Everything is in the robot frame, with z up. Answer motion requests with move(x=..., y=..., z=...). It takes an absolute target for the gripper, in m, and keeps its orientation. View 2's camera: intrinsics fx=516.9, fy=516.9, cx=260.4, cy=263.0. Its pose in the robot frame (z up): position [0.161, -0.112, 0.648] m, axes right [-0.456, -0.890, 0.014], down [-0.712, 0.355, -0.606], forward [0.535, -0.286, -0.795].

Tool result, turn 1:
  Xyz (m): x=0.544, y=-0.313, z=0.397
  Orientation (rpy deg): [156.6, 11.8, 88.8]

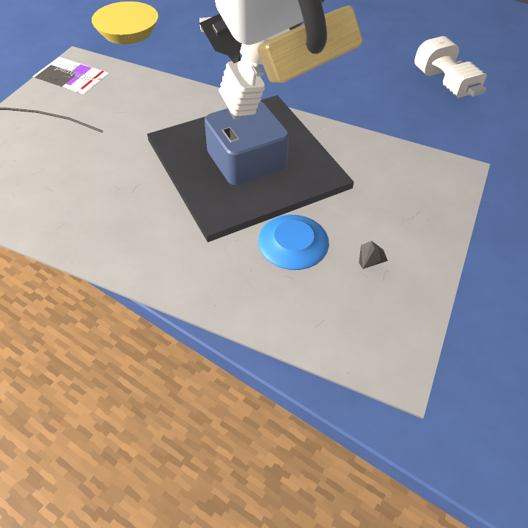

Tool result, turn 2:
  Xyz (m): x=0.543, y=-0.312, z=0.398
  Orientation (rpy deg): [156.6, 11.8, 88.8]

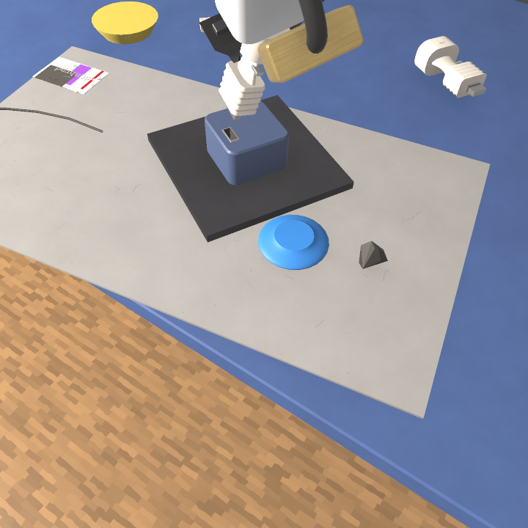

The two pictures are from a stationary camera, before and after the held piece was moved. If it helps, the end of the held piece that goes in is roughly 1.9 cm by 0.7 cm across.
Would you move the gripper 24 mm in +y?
move(x=0.543, y=-0.288, z=0.398)

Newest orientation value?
[156.6, 11.8, 88.8]

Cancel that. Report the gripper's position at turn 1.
x=0.544, y=-0.313, z=0.397

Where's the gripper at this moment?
x=0.543, y=-0.312, z=0.398
